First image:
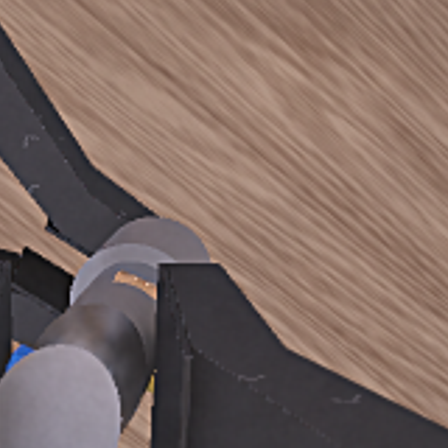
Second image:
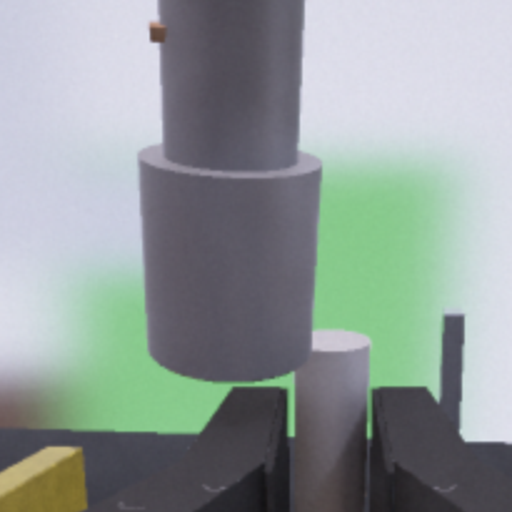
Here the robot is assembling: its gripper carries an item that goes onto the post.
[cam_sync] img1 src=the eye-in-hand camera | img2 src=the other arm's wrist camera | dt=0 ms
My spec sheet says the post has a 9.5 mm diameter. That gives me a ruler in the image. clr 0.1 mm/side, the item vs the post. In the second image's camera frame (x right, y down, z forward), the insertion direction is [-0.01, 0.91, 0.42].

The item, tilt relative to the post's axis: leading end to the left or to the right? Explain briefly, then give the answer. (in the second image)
Leading end at (230, 349)
30 mm back along its center line: (231, 44)
If it were straight, that would be at (218, 43)
The difference has a component of 15.4 px to the right
At about 10.74 px/mm, that's 15.4 / 10.74 = 1.4 mm
Its rear end leans asin(1.4 / 30) = 3° that way, so its leading end points to the left
=> left
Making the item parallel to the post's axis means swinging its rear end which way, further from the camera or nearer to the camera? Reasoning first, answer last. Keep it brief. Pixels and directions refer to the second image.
If it were straight, the item would be seen about 73° from end-on
It's seen about 67° from end-on
Its rear end leans 73 - 67 = 6° nearer to the camera, so its leading end points further from the camera
=> further
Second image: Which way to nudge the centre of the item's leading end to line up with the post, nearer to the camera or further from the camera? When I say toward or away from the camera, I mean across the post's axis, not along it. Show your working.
The second image: leading end at (230, 349), post at (332, 340)
The first image: leading end at (155, 272), post at (170, 360)
Let g be the gap along the axis, d the offset away from the second image's camera, and s the offset to the right in the second image
s ≈ -11.9 mm
In the second image it looks -1.1 mm out along the axis: 0.96 g + 0.28 d + 0.02 s = -1.1
In the first image it looks -3.3 mm across the axis (right is positive): 0.88 d - 0.47 s = -3.3
Solving: g = 2.0 mm, d = -10.1 mm
=> further
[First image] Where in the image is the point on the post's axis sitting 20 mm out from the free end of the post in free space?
(167, 407)
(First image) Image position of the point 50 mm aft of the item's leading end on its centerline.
(82, 383)
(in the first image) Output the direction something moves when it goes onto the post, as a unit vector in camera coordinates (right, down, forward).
[0.11, -0.35, 0.93]
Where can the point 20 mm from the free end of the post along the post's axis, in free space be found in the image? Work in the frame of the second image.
(334, 167)
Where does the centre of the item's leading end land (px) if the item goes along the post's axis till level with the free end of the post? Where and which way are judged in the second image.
(230, 365)
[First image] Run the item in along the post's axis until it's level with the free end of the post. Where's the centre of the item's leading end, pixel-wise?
(156, 269)
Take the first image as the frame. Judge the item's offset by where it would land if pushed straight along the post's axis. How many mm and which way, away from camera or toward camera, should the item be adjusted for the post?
15.0 mm away from the camera.
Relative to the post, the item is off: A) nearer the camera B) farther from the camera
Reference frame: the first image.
A
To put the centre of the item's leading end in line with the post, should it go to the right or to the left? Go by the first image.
right
